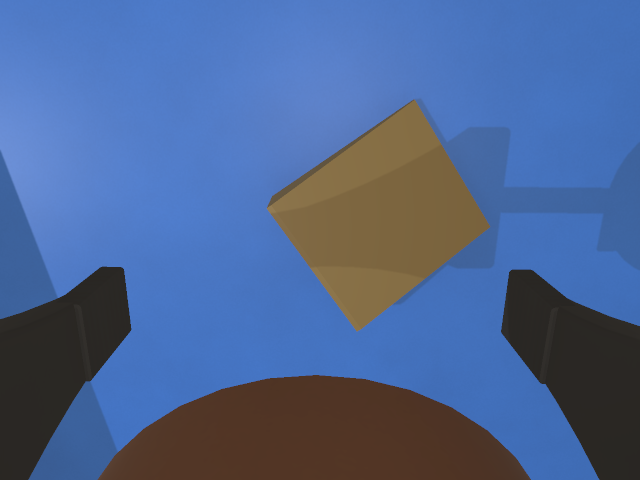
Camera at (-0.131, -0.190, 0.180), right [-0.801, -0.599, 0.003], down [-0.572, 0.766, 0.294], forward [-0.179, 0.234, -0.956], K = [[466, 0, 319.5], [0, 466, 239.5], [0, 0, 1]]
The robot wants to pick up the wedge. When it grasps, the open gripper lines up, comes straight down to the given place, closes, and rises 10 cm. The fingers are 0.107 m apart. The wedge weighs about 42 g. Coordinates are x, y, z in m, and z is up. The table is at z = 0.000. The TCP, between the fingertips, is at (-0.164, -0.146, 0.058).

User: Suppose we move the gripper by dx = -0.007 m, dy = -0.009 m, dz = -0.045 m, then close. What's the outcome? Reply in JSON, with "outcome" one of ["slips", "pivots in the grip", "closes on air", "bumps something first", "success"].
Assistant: {"outcome": "slips"}
